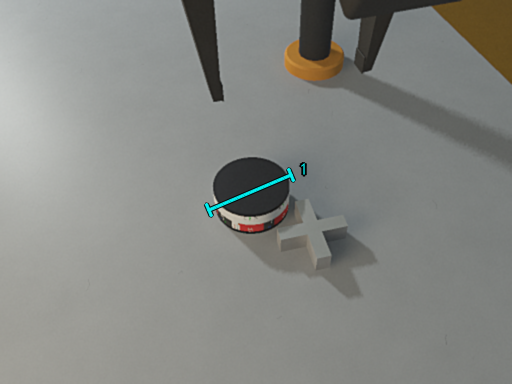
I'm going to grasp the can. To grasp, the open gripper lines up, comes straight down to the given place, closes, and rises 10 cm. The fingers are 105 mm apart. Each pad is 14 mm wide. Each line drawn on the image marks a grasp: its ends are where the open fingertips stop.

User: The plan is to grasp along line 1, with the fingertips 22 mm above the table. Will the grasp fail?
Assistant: No

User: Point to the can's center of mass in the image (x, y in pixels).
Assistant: [251, 194]
